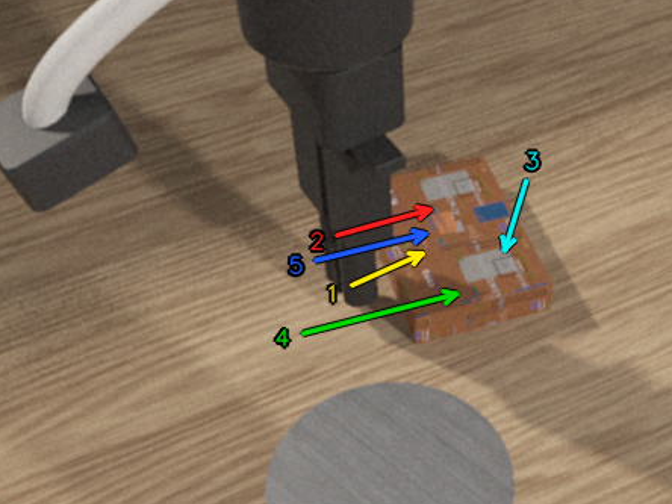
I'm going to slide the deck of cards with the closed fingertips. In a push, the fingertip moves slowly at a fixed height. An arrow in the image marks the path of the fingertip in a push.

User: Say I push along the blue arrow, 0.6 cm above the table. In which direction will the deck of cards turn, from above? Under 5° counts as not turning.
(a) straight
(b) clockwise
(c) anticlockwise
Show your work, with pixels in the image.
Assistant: The push goes from [315, 260] to [425, 233].
In the image, it goes mostly right.
The center of mass is at [451, 244]. Projected to the push's height, it's at [451, 249].
The push's line passes above the center of mass.
Pushing right, above the center of mass, turns it clockwise.
Answer: b
